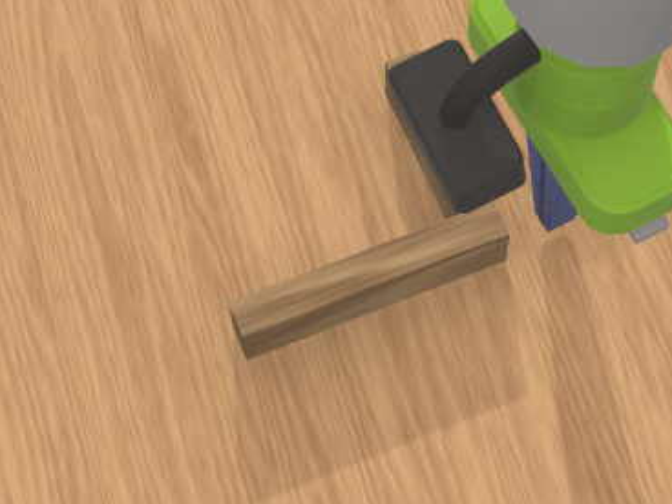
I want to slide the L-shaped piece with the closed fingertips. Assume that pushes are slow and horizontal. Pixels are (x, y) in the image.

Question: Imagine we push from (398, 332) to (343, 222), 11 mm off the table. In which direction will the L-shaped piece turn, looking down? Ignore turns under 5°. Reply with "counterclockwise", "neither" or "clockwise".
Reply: clockwise

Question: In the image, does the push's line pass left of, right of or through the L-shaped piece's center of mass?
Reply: Left of it

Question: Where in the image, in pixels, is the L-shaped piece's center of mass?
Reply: (397, 225)

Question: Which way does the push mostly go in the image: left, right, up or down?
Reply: up
